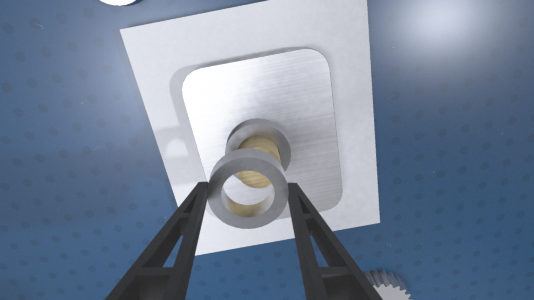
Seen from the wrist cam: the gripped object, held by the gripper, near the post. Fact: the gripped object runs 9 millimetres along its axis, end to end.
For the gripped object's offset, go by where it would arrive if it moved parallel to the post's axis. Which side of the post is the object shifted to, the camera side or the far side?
The far side, 2 mm.
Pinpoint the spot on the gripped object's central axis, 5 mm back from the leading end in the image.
(248, 189)
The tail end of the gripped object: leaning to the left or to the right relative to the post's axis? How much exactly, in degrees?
0°
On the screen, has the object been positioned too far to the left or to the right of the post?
It has been positioned too far to the left.
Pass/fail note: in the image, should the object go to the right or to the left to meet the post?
To the right
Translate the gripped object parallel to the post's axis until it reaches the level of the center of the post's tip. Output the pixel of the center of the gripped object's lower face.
(248, 174)
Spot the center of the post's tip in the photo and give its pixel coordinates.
(258, 168)
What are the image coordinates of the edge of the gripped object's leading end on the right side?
(286, 182)
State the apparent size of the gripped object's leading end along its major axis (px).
76
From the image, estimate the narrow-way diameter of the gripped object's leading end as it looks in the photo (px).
68
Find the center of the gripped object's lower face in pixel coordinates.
(248, 183)
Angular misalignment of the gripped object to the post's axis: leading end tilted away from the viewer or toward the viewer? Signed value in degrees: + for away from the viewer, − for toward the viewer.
0
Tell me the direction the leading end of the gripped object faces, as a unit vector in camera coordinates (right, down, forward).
[-0.05, -0.37, 0.93]
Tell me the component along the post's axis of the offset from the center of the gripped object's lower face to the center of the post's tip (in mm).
8
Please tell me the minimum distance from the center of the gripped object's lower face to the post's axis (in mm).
5
